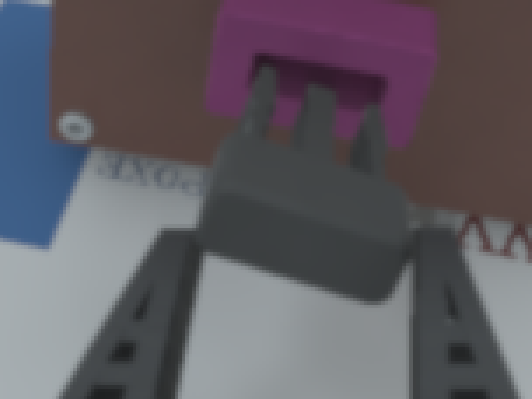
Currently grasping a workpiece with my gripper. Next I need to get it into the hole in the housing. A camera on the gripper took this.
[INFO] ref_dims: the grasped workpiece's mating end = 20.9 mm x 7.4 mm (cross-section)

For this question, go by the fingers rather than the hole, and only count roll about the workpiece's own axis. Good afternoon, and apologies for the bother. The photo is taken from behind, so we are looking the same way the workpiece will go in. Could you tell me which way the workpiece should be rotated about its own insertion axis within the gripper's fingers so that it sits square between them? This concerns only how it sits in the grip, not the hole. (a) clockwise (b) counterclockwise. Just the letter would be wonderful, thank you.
b
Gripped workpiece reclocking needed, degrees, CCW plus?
+23°
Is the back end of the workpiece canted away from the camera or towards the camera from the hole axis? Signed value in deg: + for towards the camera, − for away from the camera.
15
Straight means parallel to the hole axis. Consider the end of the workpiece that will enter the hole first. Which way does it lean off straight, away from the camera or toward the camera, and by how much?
Away from the camera, 15°
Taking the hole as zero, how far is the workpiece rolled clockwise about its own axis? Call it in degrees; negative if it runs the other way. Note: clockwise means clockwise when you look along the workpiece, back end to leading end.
9
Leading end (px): (314, 107)
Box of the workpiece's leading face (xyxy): [247, 65, 382, 148]
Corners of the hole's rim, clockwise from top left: (253, 50), (391, 76), (379, 115), (246, 90)
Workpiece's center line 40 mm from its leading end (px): (302, 247)
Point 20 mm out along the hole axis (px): (306, 169)
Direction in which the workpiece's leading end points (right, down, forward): [-0.06, -0.56, 0.83]
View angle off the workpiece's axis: 24°
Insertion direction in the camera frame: [0.00, -0.75, 0.66]
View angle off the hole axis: 37°
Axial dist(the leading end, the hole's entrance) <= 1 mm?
No
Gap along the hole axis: 0.0061 m
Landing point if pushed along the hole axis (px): (317, 83)
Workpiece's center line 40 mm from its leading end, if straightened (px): (289, 313)
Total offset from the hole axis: 0.0000 m
